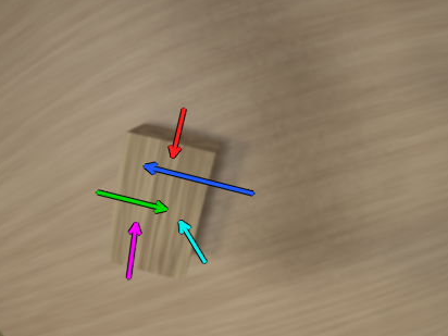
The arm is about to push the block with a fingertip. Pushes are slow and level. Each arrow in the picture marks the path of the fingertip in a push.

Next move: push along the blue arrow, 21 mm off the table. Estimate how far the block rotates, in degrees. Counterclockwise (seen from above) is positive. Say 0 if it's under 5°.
45
